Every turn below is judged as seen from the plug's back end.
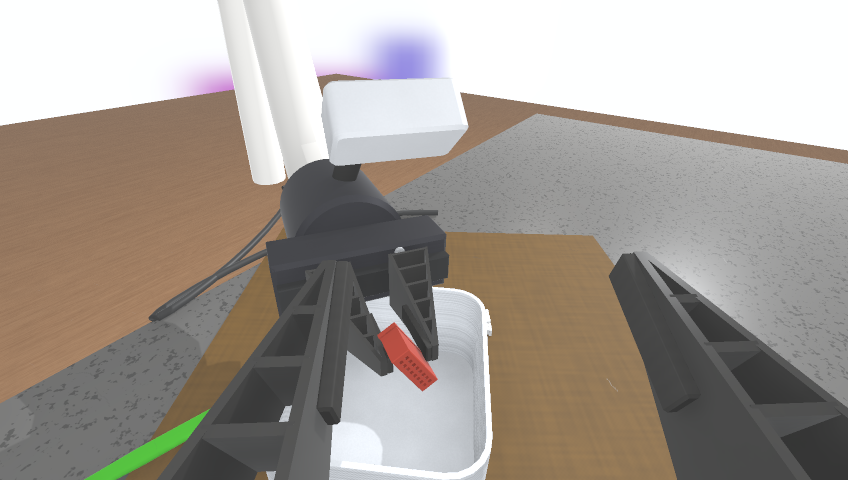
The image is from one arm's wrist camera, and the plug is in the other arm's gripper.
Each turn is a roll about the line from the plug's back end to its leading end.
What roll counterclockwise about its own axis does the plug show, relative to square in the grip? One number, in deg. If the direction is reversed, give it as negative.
-31.0

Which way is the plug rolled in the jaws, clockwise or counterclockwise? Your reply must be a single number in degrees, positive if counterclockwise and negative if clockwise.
-31.0
